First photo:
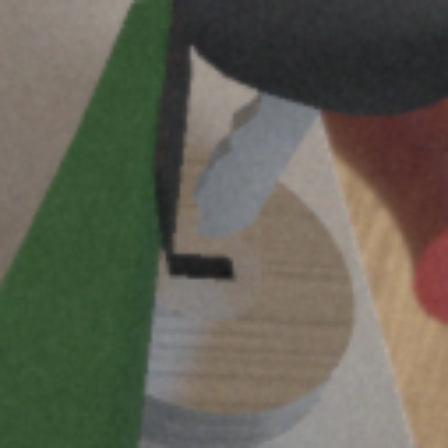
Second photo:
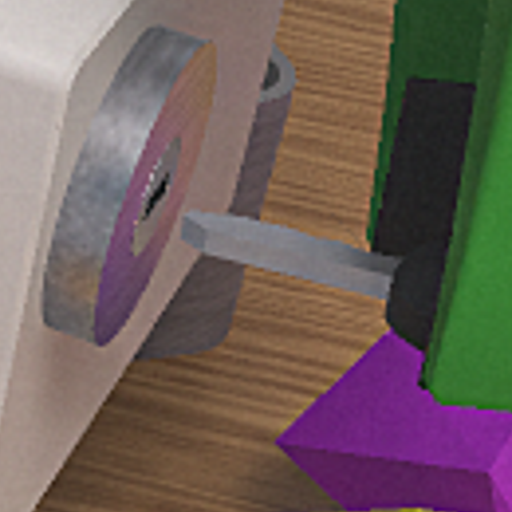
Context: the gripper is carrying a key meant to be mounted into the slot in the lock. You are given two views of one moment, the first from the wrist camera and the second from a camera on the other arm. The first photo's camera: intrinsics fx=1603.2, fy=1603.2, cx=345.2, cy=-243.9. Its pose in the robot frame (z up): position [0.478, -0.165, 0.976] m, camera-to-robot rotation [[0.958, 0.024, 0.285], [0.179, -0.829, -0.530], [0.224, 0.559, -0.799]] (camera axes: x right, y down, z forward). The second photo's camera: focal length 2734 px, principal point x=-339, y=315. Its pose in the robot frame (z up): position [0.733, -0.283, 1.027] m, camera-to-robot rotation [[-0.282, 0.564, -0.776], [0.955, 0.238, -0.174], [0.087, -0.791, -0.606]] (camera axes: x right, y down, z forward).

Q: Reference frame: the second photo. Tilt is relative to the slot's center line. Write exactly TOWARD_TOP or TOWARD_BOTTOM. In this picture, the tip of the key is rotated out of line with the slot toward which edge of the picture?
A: TOWARD_BOTTOM
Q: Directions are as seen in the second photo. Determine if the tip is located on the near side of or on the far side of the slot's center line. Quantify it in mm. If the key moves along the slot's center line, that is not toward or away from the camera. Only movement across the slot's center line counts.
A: 1.1 mm to the far side
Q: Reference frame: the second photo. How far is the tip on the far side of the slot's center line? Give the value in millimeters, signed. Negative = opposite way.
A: 1.1
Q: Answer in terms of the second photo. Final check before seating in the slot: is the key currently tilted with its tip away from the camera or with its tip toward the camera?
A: It is tilted with its tip 4° away from the camera.
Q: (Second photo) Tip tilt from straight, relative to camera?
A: 4° away from the camera.
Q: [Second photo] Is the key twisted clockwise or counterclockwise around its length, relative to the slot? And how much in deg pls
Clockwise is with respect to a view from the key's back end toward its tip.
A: 13° clockwise
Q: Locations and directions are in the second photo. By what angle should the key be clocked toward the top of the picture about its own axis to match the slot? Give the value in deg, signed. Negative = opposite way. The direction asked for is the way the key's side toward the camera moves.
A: -13
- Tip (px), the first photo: x=208, y=225
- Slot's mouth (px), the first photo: x=200, y=266
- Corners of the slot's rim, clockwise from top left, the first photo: x=164, y=252, x=230, y=257, x=235, y=281, x=168, y=276
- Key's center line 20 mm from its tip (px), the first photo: x=287, y=90
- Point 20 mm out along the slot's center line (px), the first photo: x=273, y=115
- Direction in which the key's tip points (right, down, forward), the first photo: [-0.39, 0.74, 0.55]
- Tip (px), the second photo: x=184, y=224
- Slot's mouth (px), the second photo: x=156, y=195
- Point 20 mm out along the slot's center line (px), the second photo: x=357, y=266
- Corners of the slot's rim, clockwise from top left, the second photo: x=170, y=167, x=165, y=191, x=142, y=224, x=148, y=200
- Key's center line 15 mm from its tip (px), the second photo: x=337, y=263
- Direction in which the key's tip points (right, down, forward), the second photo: [-0.88, -0.26, 0.39]
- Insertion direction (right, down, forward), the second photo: [-0.88, -0.34, 0.32]
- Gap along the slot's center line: 3.3 mm
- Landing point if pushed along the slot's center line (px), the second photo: x=152, y=212
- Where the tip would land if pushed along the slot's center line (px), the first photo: x=197, y=249
